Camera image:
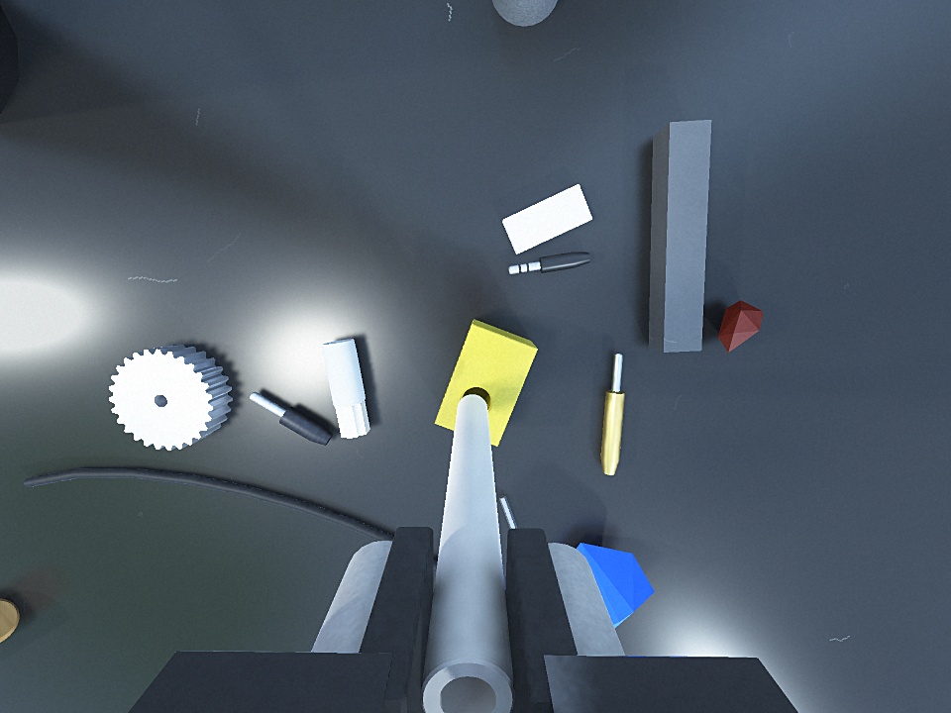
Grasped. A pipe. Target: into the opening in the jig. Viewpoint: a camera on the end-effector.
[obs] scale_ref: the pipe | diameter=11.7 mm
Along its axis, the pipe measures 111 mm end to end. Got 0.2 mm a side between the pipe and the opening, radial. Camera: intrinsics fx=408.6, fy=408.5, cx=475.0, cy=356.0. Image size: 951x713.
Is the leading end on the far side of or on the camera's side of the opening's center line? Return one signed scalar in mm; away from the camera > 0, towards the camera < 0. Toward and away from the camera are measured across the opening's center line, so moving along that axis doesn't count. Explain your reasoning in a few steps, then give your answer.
Leading end at (472, 408), opening at (476, 401)
Gap along the axis ≈ 9.6 mm
Pushed straight in, it lands at (473, 402)
Its miss has a component of 0.3 px away from the camera
Scale that way ≈ 2.34 px/mm
Offset = 0.3 / 2.34 = 0.1 mm
Answer: 0.1
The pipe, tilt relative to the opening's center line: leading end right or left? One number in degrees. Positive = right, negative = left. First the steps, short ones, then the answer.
Leading end at (472, 408)
50 mm back along its center line: (471, 469)
If it were straight, that would be at (467, 464)
The difference has a component of 4.1 px right
At about 3.72 px/mm, that's 4.1 / 3.72 = 1.1 mm
Its tail end leans asin(1.1 / 50) = 1° that way, so its leading end points left
Answer: -1
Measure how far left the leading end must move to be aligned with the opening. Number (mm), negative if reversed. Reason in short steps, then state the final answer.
Leading end at (472, 408), opening at (476, 401)
Gap along the axis ≈ 9.6 mm
Pushed straight in, it lands at (473, 402)
Its miss has a component of 3.2 px left
Scale that way ≈ 2.43 px/mm
Offset = 3.2 / 2.43 = 1.3 mm
Answer: -1.3
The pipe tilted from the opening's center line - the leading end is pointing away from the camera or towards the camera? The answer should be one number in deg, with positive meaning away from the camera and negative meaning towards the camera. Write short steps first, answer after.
If it were straight, the pipe would be seen about 17° from end-on
It's seen about 19° from end-on
Its tail end leans 19 - 17 = 2° away from the camera, so its leading end points towards the camera
Answer: -2
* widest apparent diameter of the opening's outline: 30 px
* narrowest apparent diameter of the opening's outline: 28 px
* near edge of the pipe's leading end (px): (473, 394)
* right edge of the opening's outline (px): (490, 403)
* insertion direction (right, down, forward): [0.02, -0.17, 0.99]
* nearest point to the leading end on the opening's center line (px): (475, 408)
